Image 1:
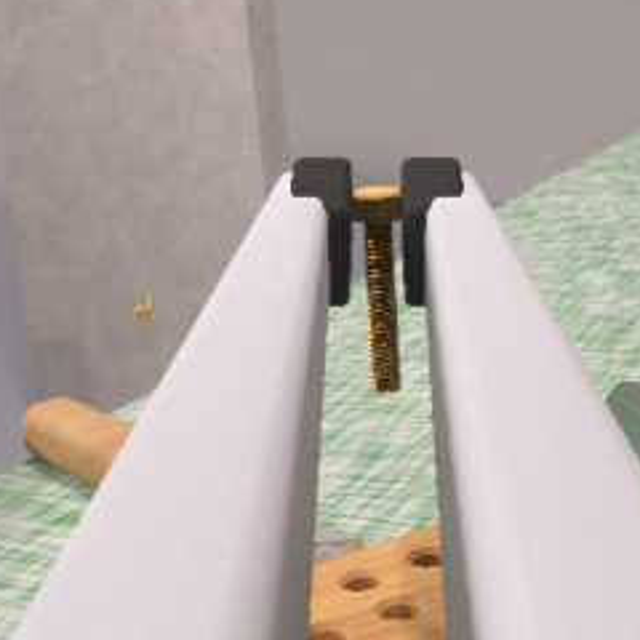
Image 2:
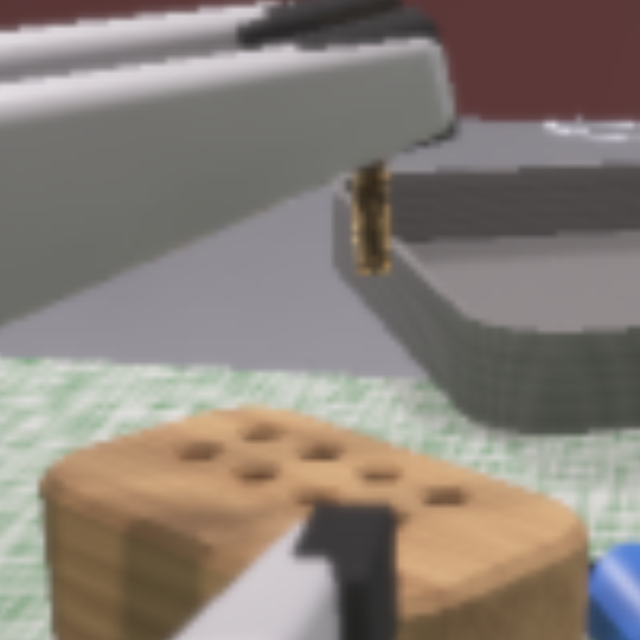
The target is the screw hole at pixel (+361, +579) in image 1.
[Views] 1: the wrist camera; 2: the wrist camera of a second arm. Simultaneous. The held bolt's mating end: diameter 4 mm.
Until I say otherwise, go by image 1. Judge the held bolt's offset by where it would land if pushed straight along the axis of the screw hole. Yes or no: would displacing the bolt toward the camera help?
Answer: No

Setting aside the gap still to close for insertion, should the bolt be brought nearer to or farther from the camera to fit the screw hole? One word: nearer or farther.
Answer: farther

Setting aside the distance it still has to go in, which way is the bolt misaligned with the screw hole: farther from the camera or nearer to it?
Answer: Nearer

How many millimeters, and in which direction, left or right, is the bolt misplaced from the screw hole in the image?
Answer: 5 mm, right

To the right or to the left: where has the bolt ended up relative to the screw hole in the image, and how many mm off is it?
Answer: To the right, 5 mm

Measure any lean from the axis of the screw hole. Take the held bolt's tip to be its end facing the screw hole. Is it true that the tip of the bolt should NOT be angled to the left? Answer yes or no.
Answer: yes

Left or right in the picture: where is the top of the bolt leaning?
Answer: Right
